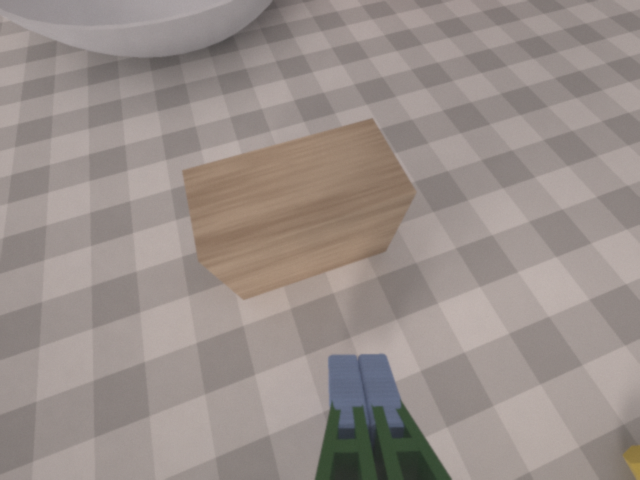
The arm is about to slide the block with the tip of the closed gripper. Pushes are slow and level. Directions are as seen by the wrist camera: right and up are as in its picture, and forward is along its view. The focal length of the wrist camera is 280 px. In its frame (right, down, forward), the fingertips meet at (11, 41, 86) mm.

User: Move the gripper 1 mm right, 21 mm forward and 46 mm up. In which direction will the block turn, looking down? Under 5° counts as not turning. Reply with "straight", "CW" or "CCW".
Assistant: CCW
